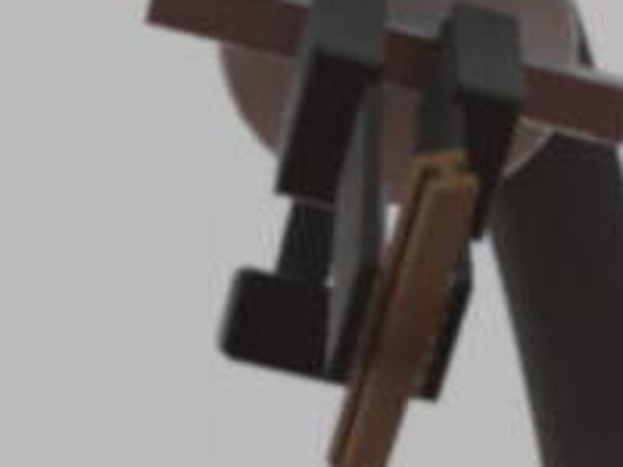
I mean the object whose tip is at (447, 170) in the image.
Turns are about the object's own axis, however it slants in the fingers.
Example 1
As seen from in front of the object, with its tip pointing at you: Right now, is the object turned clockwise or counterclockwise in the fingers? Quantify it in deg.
counterclockwise, 28.0 degrees
